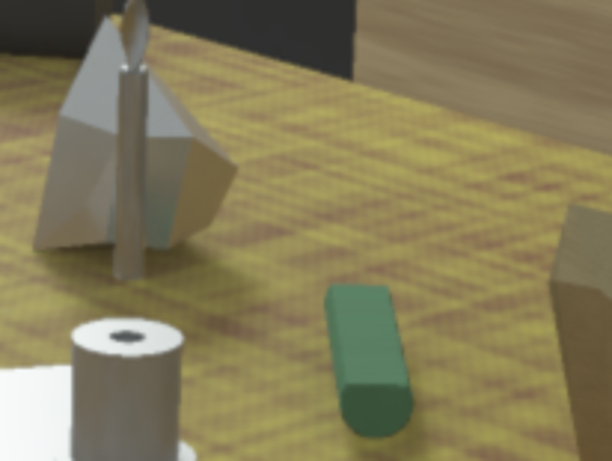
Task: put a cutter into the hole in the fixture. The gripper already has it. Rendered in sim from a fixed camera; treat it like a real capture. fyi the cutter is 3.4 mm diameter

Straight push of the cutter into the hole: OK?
Yes. It's lined up and straight, so guide it straight in.
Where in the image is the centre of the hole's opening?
(127, 336)
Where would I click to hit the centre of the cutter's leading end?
(129, 276)
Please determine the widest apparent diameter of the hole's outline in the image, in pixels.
36 px
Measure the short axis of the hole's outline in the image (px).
12 px
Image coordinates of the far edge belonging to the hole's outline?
(127, 330)
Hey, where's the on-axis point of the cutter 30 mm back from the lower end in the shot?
(134, 24)
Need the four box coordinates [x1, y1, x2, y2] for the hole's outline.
[109, 330, 145, 342]
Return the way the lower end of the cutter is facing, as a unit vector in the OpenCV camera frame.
[-0.04, 0.94, 0.33]
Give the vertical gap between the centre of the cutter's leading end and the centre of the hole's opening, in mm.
7.3 mm
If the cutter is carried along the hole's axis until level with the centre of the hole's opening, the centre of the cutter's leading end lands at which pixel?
(127, 336)
